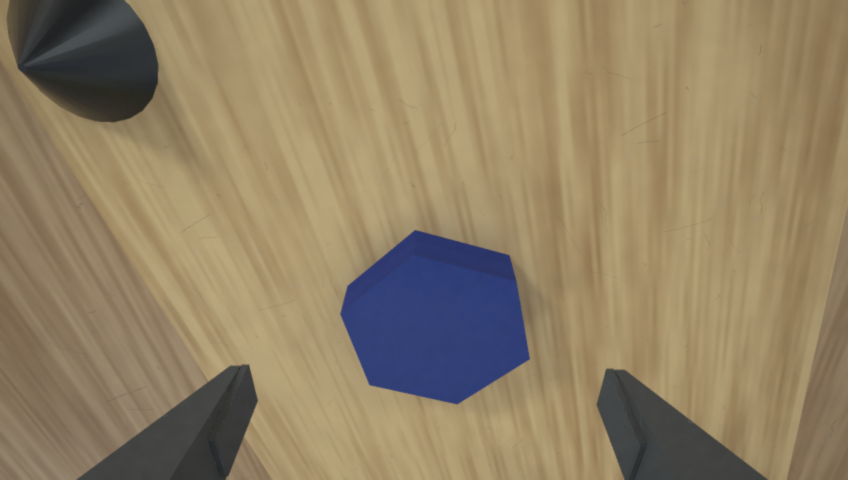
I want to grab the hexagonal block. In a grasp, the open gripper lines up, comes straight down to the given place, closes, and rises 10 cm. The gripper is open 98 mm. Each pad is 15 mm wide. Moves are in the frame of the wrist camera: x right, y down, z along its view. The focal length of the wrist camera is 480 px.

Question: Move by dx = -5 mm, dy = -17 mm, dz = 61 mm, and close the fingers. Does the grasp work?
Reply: Yes.

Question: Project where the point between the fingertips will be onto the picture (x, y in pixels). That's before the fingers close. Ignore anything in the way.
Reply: (414, 298)

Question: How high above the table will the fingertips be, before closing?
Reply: 6 mm

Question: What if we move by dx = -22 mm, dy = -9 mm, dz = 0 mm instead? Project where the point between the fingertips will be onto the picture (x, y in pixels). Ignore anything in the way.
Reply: (347, 351)

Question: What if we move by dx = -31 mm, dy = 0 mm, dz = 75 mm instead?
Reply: (356, 332)
